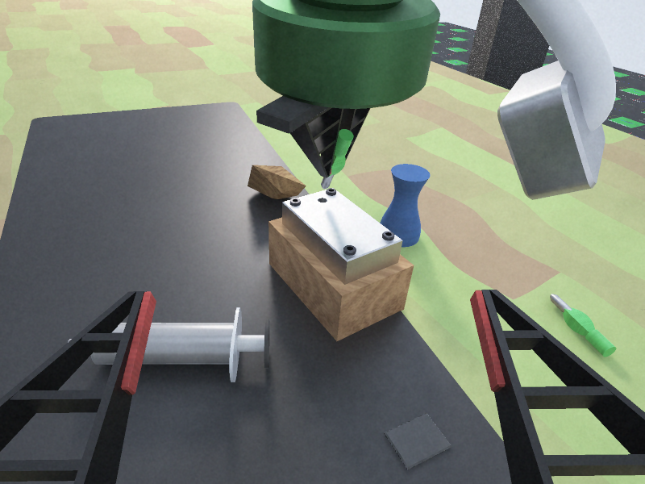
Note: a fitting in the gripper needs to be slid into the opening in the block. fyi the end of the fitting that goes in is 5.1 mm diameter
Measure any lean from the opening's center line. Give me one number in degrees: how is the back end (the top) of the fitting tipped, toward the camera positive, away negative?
+23°
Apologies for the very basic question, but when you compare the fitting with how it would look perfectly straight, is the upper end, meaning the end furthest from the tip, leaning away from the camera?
No
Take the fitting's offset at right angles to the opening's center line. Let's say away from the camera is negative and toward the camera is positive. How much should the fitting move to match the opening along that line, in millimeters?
+4 mm
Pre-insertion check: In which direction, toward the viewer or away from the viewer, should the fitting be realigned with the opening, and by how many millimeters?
Toward the viewer, 4 mm
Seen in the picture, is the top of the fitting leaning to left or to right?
right
